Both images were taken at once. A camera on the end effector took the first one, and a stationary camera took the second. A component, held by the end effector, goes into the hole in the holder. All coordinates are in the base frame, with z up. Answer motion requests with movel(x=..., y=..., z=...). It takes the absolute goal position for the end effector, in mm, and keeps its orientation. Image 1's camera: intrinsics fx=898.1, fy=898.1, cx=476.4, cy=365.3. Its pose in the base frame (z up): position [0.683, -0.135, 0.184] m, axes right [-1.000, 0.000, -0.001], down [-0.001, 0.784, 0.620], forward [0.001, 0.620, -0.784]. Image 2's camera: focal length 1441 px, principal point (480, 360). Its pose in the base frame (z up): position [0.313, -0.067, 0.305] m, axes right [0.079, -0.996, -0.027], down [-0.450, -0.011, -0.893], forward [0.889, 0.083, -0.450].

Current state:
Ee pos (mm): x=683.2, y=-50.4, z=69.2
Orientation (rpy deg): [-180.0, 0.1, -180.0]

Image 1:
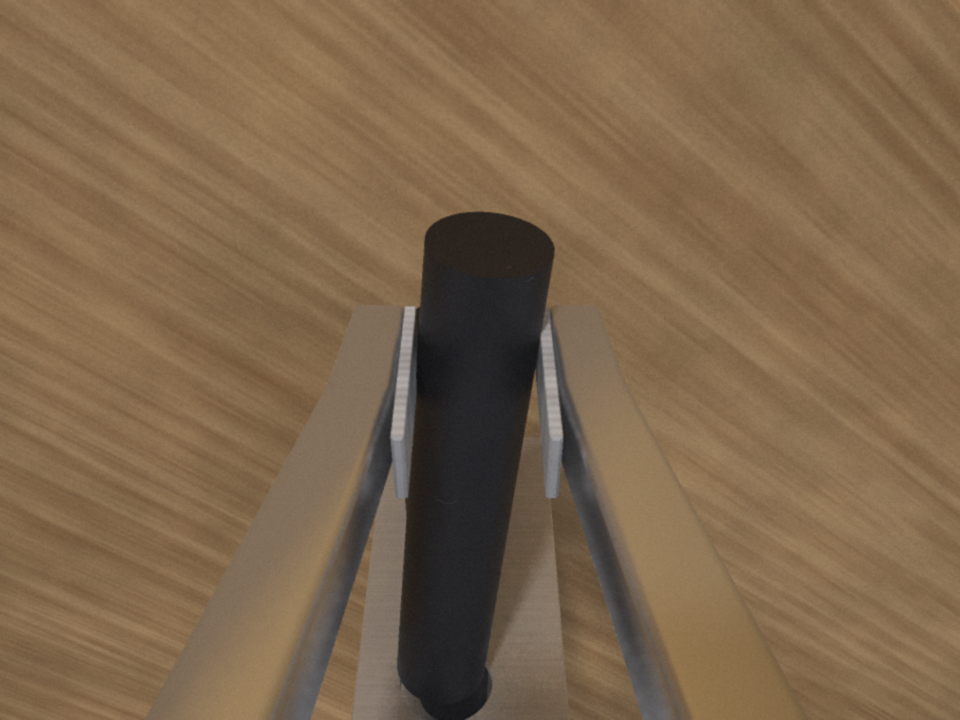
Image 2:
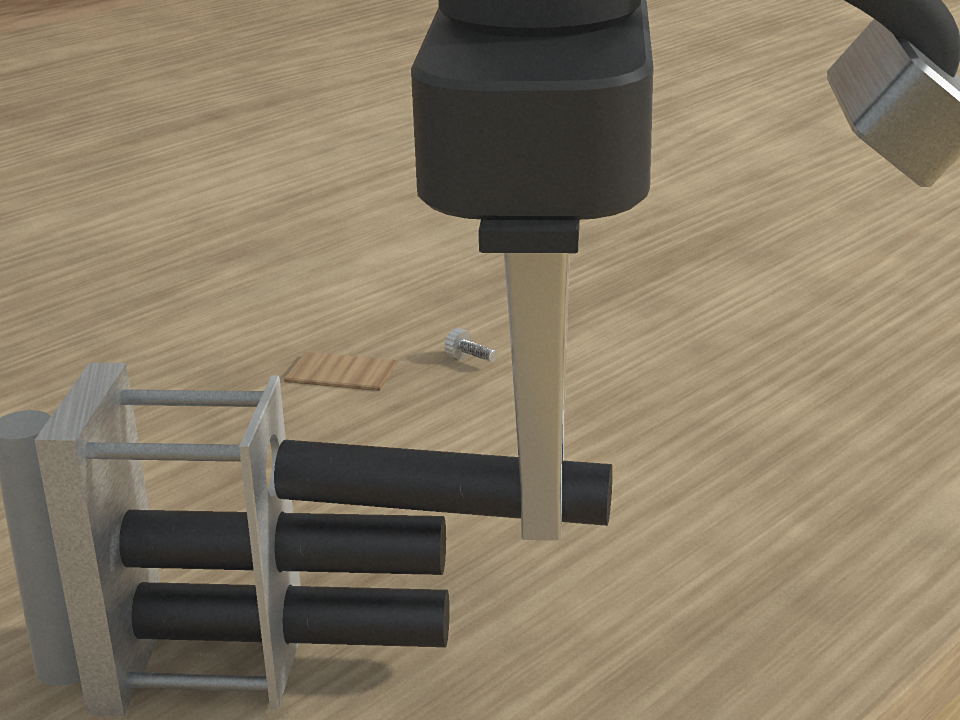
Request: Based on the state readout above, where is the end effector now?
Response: x=683.2, y=-50.4, z=69.2
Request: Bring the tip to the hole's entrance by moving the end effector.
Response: movel(x=682.0, y=-47.7, z=71.3)
